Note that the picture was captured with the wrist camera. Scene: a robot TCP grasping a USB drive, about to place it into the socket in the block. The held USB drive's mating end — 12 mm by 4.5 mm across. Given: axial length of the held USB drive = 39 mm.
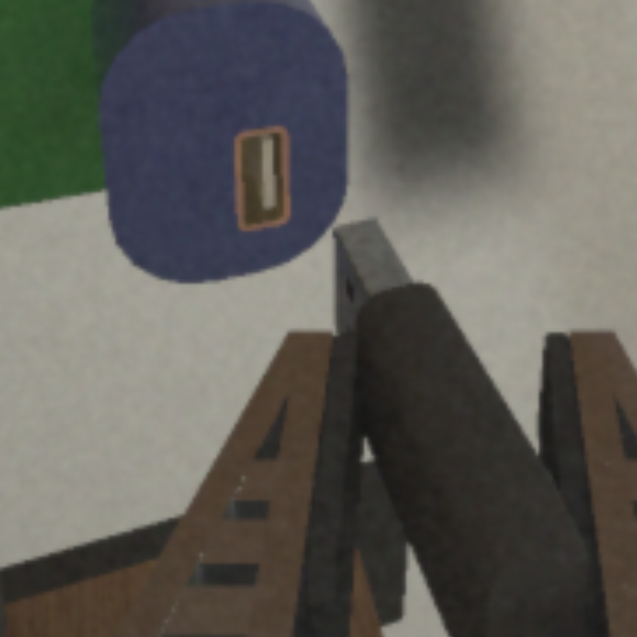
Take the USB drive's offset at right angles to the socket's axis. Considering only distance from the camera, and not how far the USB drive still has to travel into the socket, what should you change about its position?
Move it farther from the camera

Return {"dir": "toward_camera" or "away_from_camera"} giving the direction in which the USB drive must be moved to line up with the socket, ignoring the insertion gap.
{"dir": "away_from_camera"}

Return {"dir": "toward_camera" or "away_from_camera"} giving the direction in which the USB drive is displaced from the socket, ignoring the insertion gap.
{"dir": "toward_camera"}

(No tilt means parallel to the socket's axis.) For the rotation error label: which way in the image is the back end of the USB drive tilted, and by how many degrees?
Right, 2°

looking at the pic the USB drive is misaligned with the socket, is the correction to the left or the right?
to the left
